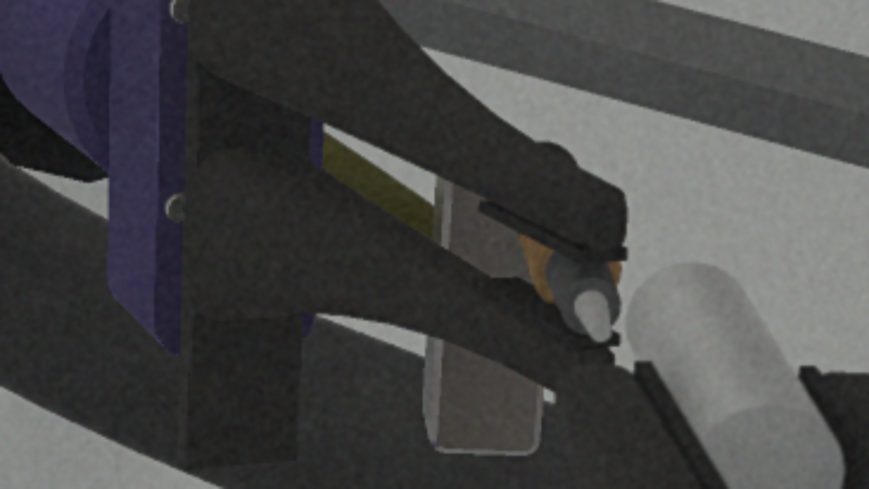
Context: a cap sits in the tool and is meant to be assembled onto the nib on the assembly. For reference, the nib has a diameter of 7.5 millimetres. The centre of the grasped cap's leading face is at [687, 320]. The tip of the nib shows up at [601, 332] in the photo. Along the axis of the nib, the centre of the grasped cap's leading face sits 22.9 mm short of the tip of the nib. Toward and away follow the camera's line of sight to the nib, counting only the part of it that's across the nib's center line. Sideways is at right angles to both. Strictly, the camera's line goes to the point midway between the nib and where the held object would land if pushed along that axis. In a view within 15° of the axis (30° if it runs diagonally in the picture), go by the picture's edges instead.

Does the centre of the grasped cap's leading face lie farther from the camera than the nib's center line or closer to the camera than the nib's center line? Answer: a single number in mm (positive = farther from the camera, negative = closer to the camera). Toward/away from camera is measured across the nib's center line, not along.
-6.0
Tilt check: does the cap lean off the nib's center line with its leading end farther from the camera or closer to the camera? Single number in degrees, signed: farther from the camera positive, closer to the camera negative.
-1
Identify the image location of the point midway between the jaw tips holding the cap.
[720, 394]
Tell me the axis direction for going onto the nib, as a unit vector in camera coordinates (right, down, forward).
[0.08, -0.30, 0.95]
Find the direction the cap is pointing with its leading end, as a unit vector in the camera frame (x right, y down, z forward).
[0.08, -0.33, 0.94]
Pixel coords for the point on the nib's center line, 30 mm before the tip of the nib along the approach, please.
[641, 434]
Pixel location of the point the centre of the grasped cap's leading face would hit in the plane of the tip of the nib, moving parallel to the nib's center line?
[651, 252]
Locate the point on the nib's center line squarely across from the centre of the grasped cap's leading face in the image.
[631, 407]
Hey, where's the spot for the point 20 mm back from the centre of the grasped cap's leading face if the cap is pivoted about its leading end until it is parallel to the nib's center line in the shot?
[726, 393]
